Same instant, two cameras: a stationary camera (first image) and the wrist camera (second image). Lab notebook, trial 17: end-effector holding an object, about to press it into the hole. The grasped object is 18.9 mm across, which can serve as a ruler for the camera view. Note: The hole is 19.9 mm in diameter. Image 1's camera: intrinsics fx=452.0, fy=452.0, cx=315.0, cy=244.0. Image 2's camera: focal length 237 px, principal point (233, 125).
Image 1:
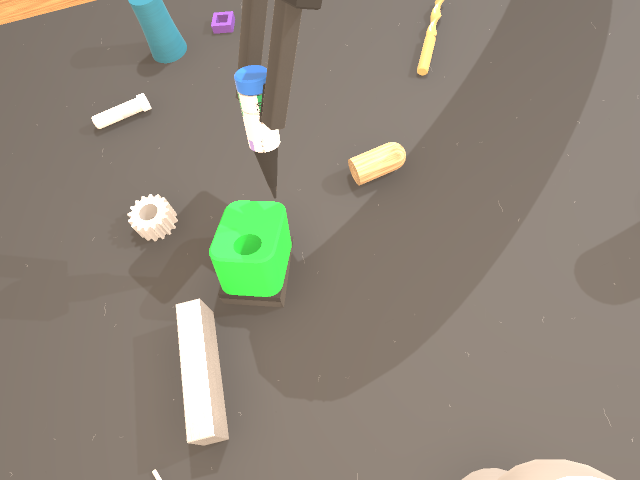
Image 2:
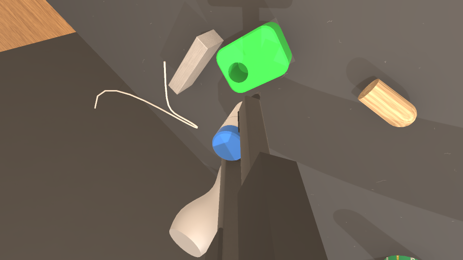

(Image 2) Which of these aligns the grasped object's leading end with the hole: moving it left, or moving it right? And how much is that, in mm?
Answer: 26.3 mm left
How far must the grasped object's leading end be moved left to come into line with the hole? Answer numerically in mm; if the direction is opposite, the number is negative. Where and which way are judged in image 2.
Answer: 26.3
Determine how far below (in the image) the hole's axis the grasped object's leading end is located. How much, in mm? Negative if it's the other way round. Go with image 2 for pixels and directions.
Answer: 7.8
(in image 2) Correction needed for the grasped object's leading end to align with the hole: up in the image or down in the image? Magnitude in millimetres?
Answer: 7.8 mm up
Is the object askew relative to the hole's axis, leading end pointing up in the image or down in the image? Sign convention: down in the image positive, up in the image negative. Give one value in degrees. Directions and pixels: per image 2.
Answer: 0
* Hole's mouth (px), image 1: (247, 244)
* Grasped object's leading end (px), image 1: (275, 197)
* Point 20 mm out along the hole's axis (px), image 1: (241, 223)
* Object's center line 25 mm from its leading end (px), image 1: (269, 167)
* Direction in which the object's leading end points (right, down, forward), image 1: [0.08, 0.68, 0.73]
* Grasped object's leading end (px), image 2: (259, 92)
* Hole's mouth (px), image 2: (238, 72)
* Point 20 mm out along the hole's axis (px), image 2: (232, 78)
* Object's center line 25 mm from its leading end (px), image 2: (252, 103)
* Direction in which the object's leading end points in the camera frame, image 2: [0.28, -0.45, 0.85]
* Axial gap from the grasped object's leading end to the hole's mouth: 27.1 mm
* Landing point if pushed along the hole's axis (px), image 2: (264, 82)
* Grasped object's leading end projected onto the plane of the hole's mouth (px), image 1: (280, 226)
